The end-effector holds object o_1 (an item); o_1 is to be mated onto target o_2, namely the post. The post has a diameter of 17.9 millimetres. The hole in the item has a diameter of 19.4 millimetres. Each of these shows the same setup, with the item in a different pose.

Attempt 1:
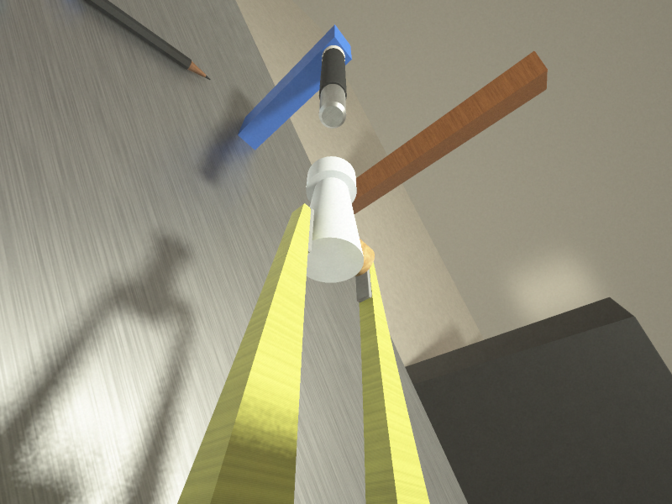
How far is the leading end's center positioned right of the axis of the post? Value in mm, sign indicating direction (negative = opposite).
0.0
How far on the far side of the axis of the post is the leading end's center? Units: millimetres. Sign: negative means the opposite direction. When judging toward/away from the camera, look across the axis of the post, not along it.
0.0
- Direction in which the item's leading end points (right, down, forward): [0.00, -0.72, 0.69]
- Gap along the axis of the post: 69.9 mm

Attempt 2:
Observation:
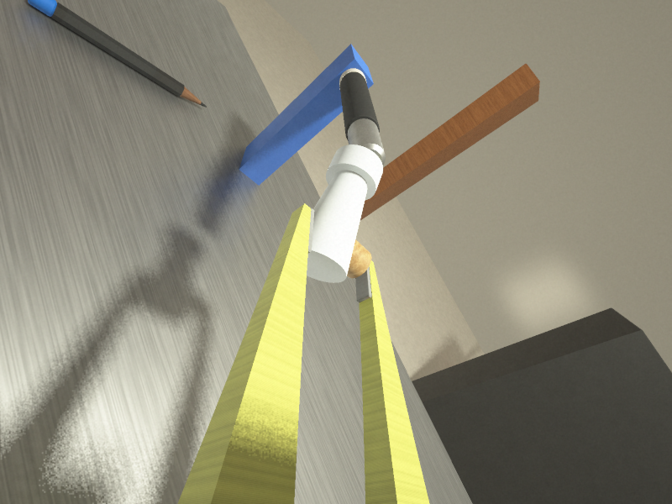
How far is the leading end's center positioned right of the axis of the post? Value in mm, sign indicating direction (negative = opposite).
-5.1
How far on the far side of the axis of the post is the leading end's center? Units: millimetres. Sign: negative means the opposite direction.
-6.7
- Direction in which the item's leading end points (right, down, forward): [0.33, -0.83, 0.45]
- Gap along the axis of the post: 12.1 mm

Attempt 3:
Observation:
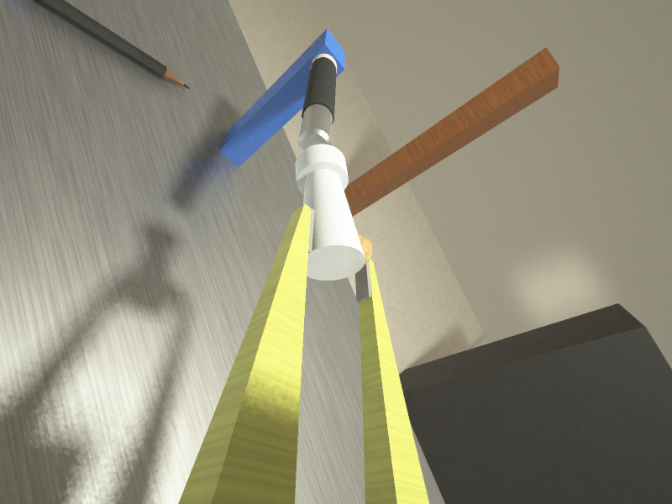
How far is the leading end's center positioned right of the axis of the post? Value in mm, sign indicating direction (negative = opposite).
4.0
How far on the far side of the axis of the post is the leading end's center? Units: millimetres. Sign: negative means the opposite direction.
-4.7
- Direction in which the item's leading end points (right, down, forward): [-0.11, -0.83, 0.55]
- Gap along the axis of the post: 24.5 mm

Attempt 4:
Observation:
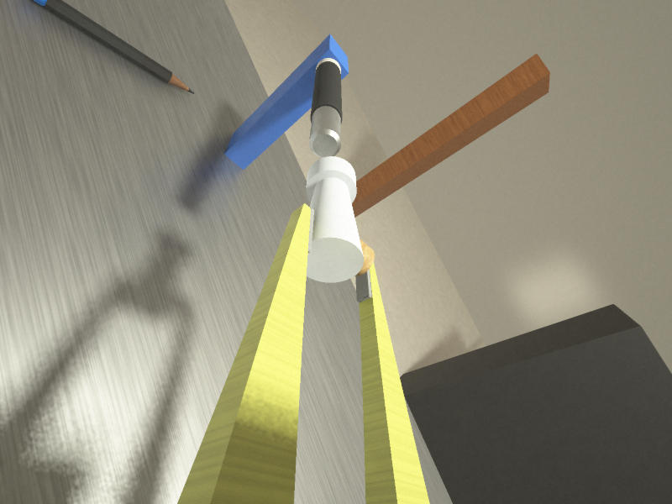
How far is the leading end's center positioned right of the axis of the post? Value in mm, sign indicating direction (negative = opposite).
3.9
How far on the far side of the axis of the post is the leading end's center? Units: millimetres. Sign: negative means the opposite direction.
2.2
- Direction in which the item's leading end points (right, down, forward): [0.00, -0.72, 0.69]
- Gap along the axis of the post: 27.6 mm
